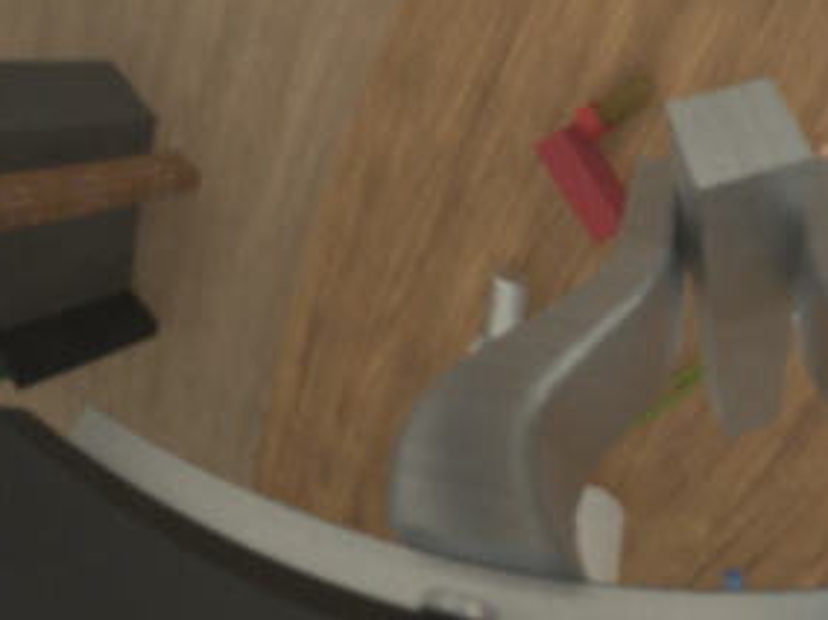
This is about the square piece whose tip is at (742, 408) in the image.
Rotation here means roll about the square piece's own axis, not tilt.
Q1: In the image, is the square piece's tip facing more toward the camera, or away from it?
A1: Away
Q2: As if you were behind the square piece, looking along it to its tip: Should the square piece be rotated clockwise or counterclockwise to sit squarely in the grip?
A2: Clockwise
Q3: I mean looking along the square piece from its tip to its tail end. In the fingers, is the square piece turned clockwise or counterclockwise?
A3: Clockwise
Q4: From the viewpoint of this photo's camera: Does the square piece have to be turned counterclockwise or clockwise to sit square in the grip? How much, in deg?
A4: 20 degrees clockwise
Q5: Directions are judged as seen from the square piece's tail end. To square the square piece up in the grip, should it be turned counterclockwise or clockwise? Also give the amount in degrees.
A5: 20 degrees clockwise
